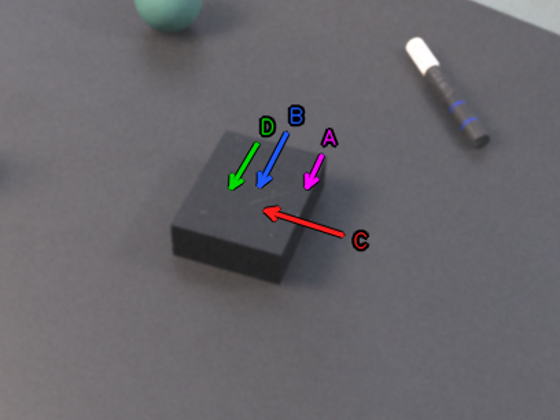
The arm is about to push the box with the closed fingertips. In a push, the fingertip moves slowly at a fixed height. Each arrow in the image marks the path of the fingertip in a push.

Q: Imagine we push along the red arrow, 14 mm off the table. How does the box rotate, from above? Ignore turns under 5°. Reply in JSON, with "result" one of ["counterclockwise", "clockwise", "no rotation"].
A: {"result": "no rotation"}
